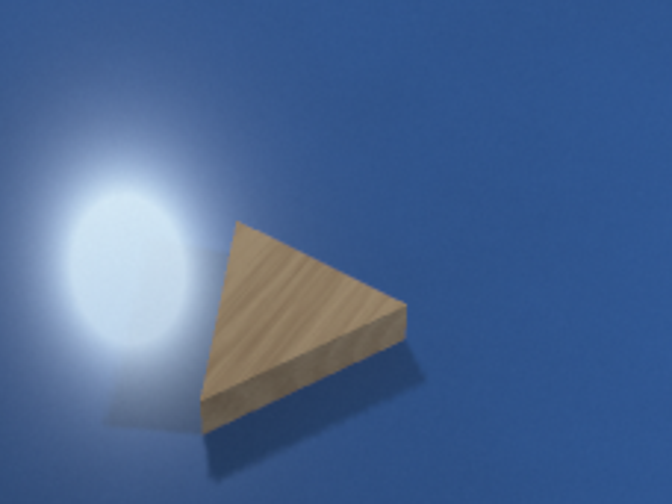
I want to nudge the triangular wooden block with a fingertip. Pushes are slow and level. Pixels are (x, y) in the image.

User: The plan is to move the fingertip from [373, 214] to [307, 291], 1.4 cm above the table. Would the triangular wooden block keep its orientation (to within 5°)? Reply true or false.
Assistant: true
